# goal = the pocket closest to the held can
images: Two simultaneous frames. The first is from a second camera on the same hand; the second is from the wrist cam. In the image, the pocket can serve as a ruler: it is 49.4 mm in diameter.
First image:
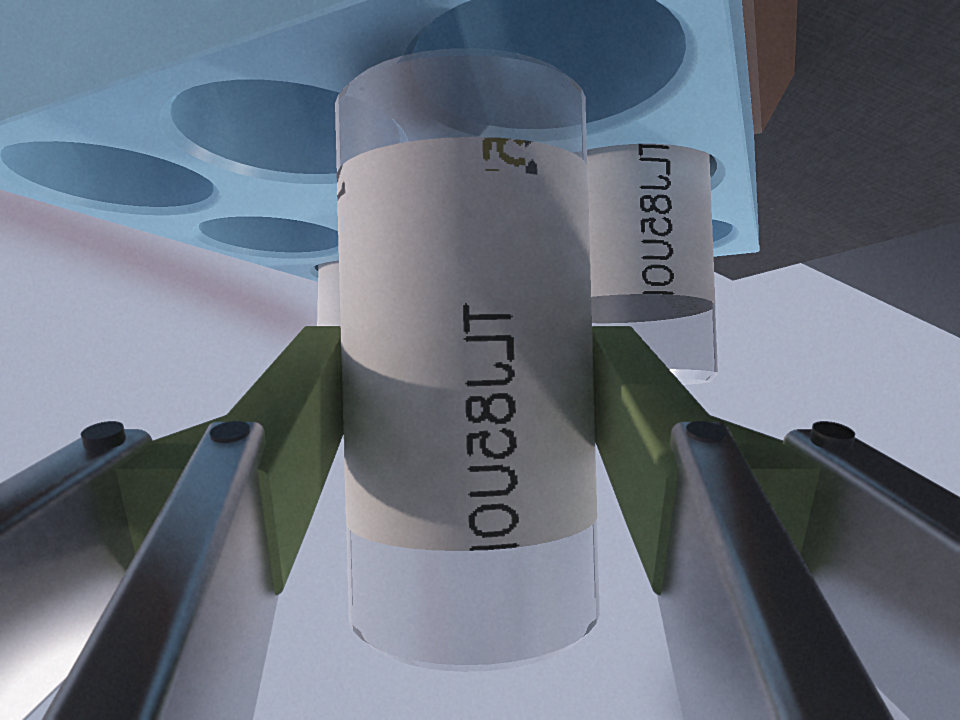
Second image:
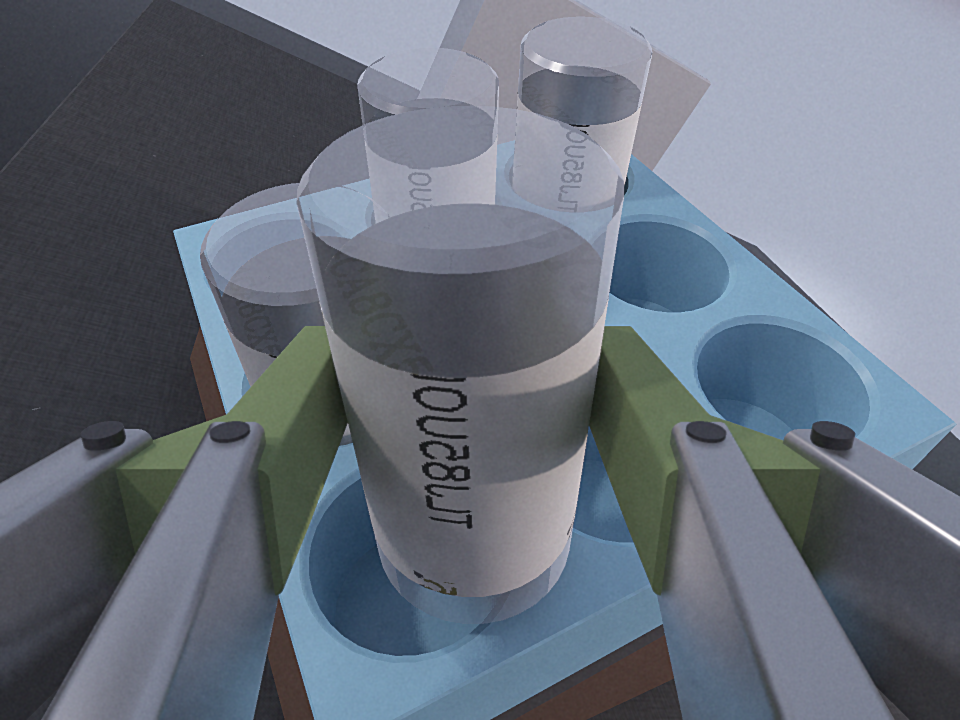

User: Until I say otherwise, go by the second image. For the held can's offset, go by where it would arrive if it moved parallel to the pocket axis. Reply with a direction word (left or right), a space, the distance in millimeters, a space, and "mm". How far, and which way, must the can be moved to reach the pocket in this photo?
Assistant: left 16 mm

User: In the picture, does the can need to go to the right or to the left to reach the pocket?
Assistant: It needs to go to the left.

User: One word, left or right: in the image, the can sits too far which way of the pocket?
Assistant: right

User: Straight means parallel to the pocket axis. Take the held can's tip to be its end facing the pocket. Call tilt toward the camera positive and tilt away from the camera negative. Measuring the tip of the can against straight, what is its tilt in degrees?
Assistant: +6°

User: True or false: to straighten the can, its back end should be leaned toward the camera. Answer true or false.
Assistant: true

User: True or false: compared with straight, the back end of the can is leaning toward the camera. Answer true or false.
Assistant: false
